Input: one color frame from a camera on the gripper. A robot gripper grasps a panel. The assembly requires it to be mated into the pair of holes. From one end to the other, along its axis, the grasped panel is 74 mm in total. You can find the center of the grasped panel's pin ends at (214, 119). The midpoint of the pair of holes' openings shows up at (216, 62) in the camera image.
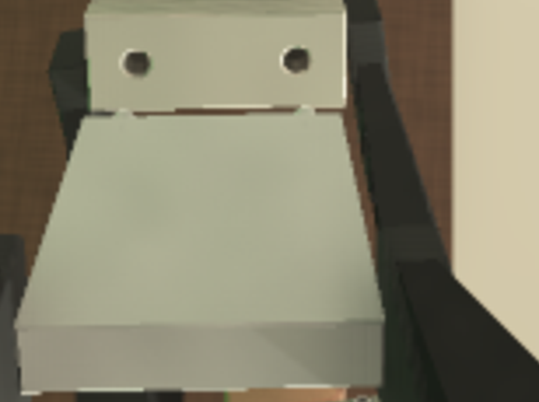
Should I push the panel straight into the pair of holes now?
Yes. It's lined up and straight, so push it straight in.
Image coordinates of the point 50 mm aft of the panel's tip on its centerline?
(206, 257)
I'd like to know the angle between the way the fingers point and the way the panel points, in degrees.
0 degrees
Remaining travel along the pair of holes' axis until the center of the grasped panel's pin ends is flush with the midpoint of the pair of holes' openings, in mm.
29.2 mm
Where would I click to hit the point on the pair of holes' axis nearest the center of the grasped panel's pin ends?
(213, 117)
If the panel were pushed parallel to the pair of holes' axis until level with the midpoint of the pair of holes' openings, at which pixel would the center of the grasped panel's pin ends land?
(217, 63)
